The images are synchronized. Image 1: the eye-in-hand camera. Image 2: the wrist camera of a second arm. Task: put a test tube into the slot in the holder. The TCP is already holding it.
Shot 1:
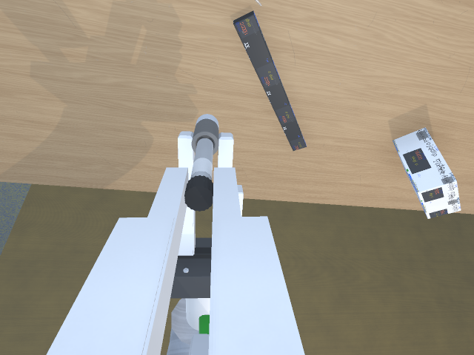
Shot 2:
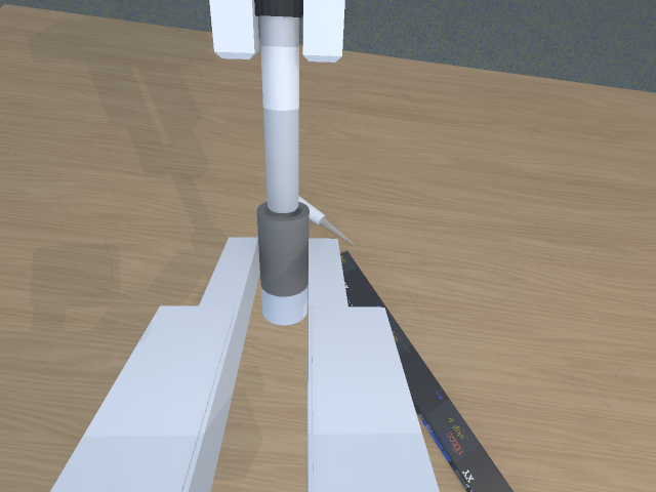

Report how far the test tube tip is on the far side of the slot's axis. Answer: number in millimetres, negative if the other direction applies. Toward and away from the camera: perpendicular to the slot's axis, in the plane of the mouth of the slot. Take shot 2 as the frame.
0
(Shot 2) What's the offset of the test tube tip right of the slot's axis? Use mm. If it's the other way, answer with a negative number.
0
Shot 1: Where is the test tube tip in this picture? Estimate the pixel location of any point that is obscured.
(205, 145)
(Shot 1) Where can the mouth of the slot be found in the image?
(205, 144)
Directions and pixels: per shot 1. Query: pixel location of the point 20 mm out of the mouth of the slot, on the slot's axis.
(204, 154)
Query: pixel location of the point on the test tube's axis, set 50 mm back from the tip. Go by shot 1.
(201, 175)
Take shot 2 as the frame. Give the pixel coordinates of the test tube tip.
(283, 207)
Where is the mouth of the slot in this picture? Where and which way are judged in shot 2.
(283, 209)
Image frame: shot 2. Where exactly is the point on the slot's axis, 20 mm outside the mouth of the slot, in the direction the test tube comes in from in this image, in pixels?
(282, 160)
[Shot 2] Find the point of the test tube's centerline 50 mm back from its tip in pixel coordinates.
(280, 69)
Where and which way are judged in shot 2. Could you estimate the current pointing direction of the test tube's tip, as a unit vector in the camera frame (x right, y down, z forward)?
[-0.04, 0.87, 0.49]
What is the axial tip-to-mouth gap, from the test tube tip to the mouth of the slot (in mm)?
1 mm
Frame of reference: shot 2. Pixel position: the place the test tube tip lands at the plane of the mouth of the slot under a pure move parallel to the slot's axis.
(283, 209)
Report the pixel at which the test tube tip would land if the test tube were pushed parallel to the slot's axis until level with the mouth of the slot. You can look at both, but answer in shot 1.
(205, 144)
